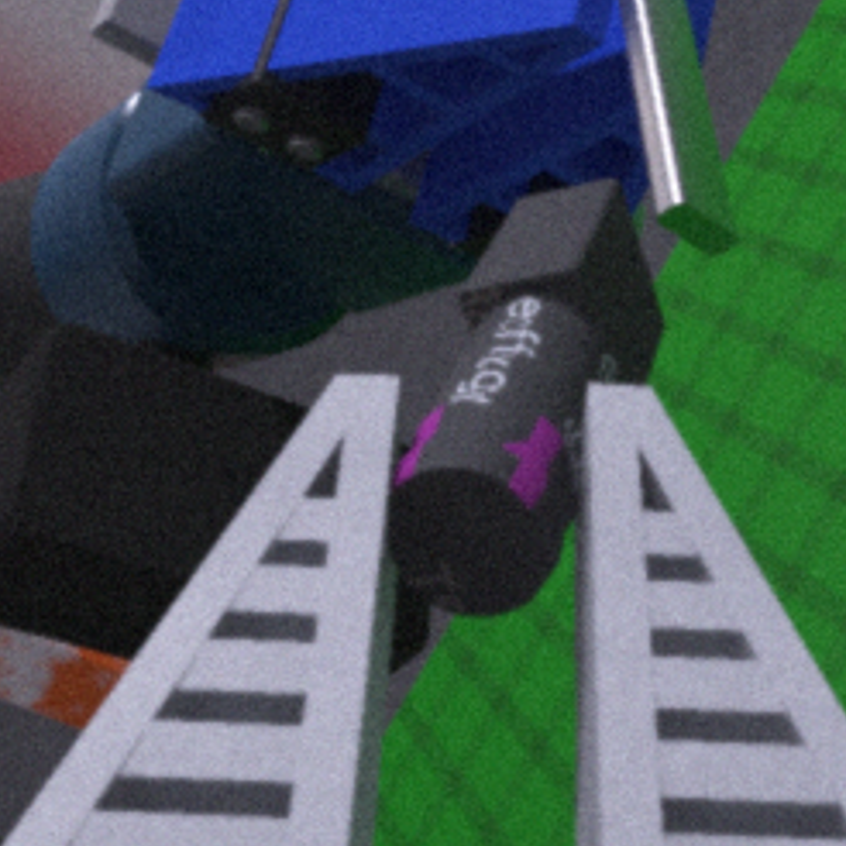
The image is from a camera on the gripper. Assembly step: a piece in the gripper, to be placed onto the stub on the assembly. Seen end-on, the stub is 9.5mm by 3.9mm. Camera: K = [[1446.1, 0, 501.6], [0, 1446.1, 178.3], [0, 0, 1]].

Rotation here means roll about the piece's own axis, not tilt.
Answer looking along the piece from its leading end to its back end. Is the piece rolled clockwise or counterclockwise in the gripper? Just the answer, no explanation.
clockwise
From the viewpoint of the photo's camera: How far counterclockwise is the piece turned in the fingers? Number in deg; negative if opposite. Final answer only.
21
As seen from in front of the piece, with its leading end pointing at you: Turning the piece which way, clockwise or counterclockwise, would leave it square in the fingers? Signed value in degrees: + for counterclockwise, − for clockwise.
21
